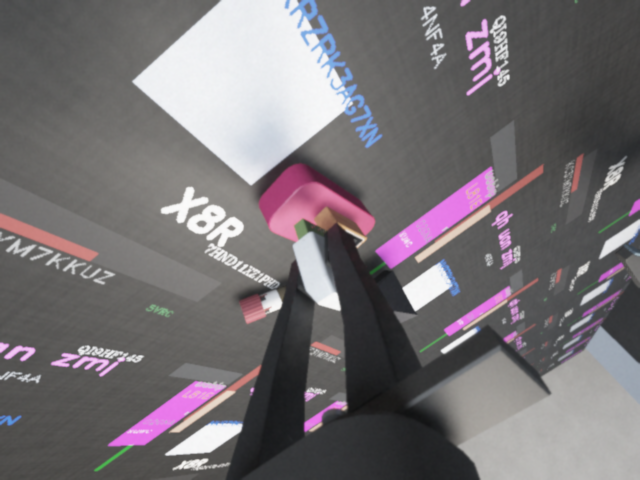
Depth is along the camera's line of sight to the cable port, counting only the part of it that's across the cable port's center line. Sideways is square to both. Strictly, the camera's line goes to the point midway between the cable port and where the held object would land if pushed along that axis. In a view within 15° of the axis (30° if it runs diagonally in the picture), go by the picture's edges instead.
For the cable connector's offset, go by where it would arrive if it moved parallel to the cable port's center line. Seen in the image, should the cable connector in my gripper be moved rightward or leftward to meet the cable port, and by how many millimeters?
Rightward, 11 mm

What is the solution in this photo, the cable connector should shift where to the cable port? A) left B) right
B

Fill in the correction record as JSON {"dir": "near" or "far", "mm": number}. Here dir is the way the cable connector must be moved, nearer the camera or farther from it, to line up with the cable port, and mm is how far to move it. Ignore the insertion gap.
{"dir": "far", "mm": 24}

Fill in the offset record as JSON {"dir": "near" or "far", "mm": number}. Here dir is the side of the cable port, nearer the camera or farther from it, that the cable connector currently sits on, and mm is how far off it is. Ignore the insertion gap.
{"dir": "near", "mm": 24}

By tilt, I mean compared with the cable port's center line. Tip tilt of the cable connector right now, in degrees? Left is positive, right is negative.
-9.4°

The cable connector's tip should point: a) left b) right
a

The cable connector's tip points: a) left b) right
b
